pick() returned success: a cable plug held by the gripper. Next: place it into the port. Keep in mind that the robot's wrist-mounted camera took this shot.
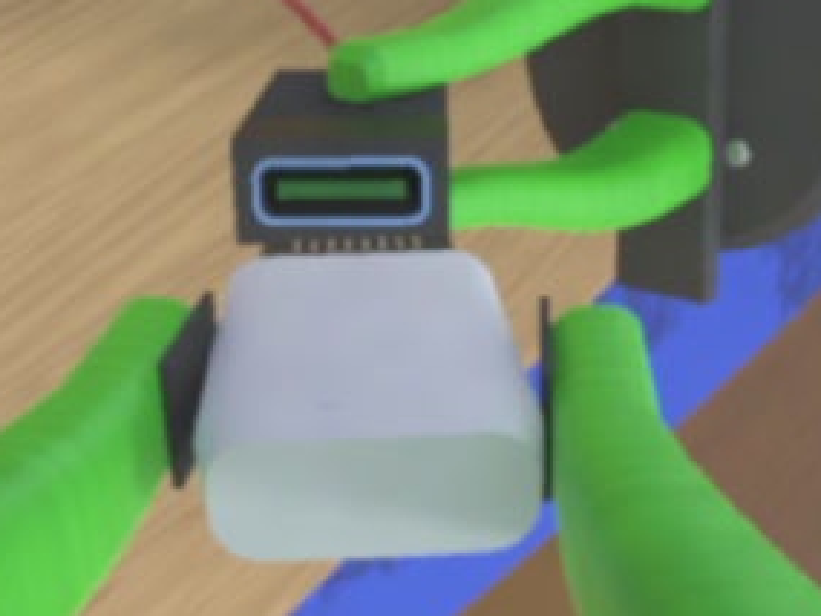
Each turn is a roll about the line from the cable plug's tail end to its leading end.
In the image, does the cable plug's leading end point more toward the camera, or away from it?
Away
